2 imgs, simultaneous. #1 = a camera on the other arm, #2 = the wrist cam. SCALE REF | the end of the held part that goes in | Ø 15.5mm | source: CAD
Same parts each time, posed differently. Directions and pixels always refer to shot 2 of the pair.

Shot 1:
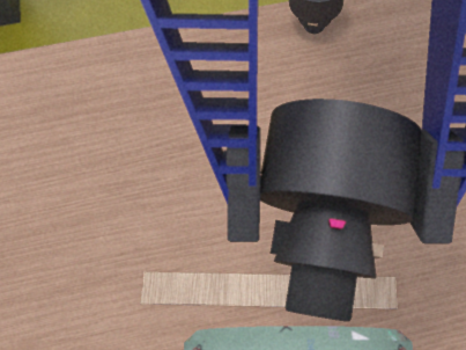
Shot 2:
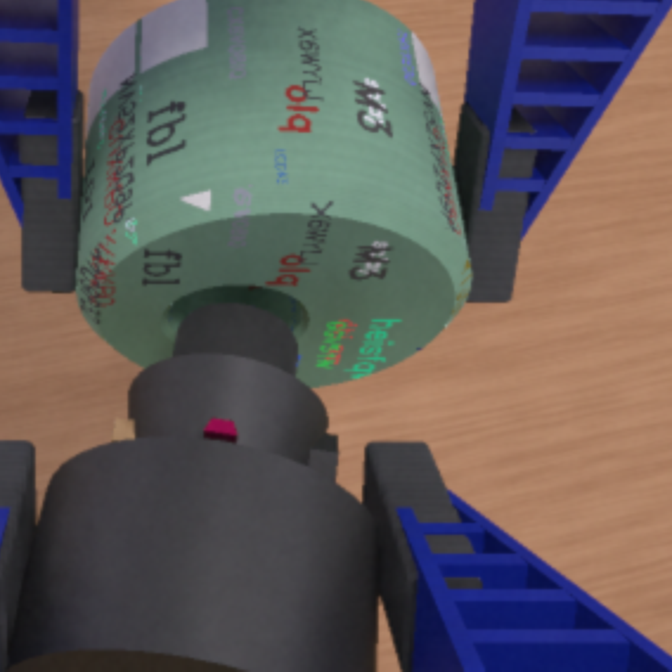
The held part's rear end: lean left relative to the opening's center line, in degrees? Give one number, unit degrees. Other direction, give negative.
9
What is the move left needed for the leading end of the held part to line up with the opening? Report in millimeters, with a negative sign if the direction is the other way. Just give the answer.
0.3
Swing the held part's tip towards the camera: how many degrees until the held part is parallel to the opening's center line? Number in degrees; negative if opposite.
7
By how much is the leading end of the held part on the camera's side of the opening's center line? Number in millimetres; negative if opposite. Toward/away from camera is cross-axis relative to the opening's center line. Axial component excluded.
2.4
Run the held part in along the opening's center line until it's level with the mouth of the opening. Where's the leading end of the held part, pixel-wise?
(236, 313)
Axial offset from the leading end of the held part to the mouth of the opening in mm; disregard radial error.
3.5 mm

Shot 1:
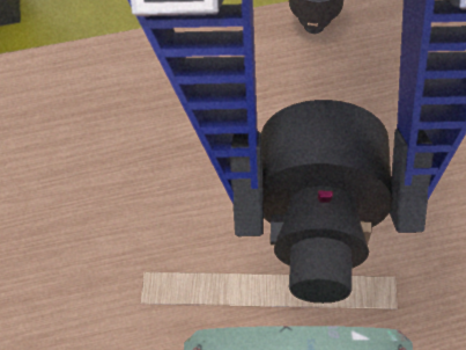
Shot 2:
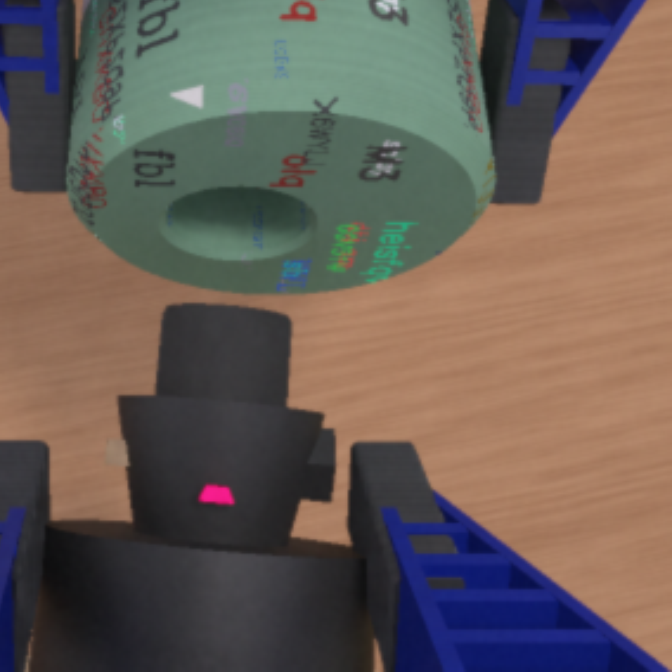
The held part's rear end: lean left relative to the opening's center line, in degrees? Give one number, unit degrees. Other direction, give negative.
4
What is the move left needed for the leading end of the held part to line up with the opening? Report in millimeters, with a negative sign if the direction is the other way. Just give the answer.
-1.3
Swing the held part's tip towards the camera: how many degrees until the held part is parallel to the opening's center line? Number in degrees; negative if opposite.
-16
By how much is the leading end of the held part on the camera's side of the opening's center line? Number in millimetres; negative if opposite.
-3.5
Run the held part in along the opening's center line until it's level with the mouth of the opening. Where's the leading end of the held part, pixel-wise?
(227, 238)
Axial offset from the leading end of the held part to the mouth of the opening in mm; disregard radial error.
9.8 mm

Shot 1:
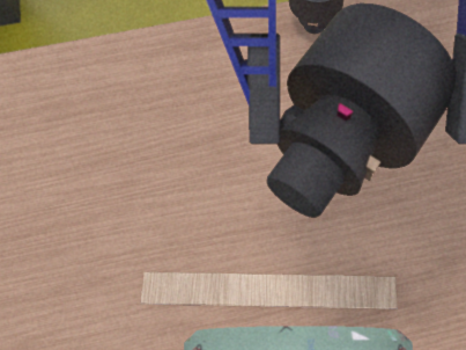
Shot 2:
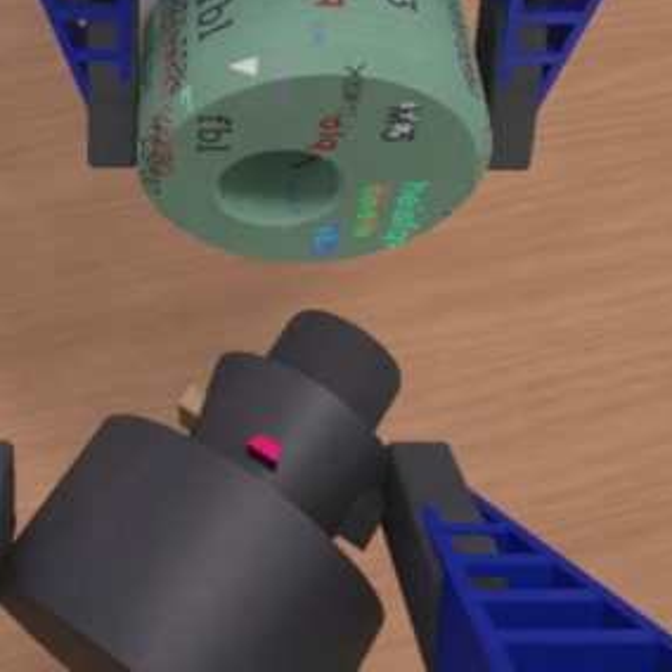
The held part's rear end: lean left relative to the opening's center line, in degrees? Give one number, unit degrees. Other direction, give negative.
35
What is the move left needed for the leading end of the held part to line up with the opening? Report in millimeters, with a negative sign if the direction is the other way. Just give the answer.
7.0
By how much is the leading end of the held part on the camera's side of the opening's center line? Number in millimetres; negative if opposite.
7.8
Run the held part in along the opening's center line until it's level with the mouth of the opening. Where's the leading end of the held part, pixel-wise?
(327, 154)
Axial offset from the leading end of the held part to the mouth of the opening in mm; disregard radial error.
29.8 mm
